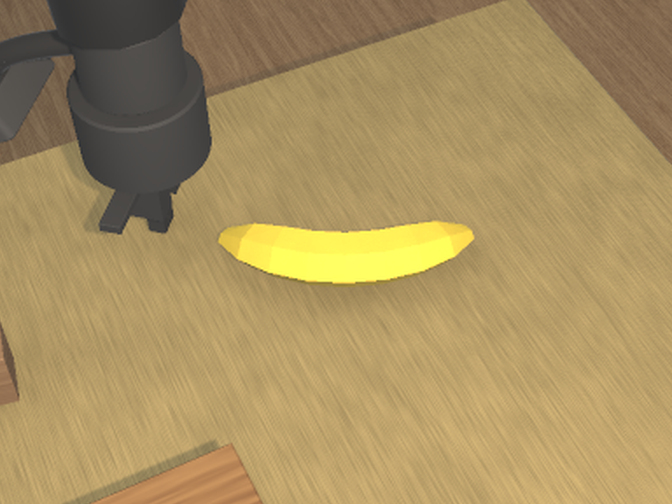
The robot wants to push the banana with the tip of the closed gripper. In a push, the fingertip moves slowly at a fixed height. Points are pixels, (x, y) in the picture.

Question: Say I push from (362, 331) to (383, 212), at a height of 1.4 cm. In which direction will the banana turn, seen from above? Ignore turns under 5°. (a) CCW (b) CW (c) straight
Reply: a
